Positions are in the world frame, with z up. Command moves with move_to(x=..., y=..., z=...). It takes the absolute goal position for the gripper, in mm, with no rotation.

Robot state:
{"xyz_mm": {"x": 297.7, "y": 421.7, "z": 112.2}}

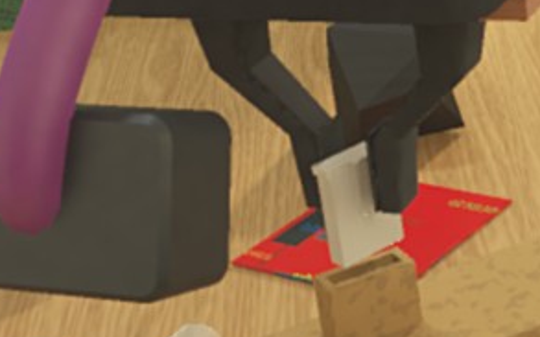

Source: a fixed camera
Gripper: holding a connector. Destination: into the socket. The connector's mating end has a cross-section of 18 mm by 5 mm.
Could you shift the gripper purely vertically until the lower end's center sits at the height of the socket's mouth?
move_to(x=297.7, y=421.7, z=106.5)
